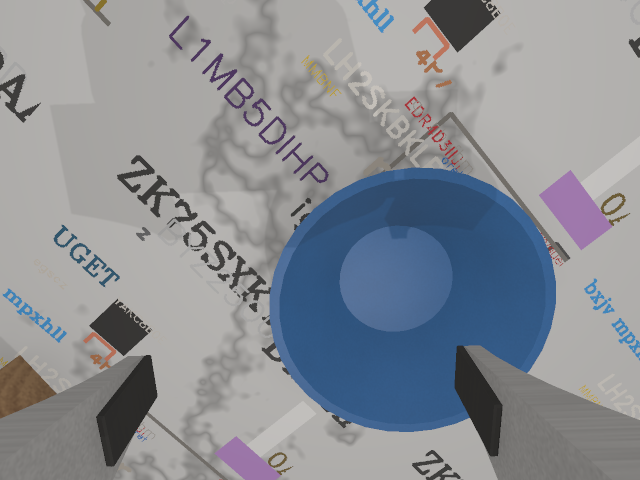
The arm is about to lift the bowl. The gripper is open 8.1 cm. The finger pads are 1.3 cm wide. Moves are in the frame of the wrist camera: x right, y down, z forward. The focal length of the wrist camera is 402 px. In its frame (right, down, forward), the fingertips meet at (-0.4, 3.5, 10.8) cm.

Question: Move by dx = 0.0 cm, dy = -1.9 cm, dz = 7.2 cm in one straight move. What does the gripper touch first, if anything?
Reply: The bowl

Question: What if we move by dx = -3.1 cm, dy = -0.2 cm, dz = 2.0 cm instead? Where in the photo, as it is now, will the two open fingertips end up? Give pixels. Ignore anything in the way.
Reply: (83, 348) and (335, 341)

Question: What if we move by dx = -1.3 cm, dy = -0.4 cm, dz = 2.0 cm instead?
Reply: (140, 340) and (392, 332)

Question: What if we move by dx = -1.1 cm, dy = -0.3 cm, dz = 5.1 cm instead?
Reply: (180, 323) and (384, 317)

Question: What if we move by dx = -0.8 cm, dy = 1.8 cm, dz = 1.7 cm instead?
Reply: (151, 416) and (411, 408)

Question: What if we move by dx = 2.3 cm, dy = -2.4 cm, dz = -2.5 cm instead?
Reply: (214, 302) and (603, 290)

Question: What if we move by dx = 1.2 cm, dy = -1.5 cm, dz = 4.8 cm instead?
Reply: (236, 295) and (443, 288)
